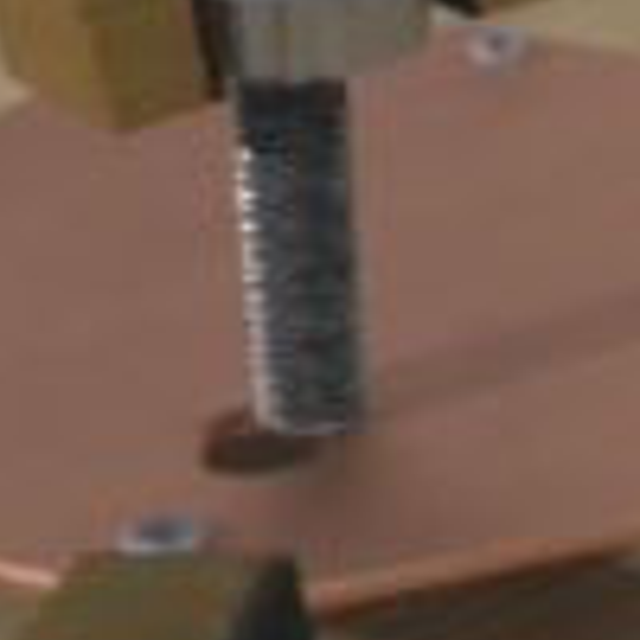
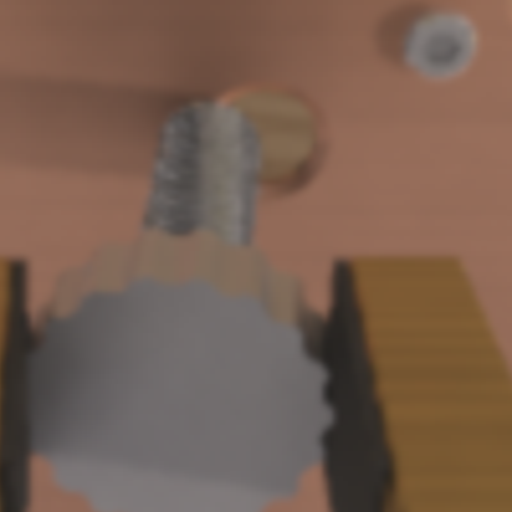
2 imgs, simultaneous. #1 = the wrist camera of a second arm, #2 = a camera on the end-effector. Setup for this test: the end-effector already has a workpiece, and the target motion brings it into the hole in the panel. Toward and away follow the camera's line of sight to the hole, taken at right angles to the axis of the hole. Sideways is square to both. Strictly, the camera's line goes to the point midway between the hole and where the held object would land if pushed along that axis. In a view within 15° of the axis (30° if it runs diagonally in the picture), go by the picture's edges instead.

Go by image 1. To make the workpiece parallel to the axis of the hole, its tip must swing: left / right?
right

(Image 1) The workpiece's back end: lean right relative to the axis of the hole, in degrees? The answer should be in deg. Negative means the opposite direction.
6

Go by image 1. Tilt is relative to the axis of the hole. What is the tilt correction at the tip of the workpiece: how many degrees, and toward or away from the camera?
3° away from the camera

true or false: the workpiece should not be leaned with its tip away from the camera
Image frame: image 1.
false

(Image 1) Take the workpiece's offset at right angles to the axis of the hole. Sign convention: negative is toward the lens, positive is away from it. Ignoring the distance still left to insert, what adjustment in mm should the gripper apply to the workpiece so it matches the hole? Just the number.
-1.8

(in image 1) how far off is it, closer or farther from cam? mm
farther, 1.8 mm

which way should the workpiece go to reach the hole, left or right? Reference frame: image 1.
left

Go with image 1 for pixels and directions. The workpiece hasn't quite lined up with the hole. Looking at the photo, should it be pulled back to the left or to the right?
It should be pulled back to the left.
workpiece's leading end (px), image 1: (311, 412)
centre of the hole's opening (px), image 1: (261, 439)
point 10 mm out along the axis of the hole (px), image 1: (236, 314)
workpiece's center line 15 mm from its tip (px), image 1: (297, 217)
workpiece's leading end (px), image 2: (209, 146)
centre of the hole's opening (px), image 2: (263, 143)
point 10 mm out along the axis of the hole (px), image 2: (273, 210)
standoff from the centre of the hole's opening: 0.6 mm
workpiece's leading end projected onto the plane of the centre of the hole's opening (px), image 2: (209, 142)
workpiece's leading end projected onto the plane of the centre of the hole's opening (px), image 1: (312, 419)

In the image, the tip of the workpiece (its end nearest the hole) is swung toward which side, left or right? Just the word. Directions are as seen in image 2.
right

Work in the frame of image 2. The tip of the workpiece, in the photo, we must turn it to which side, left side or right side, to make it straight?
left
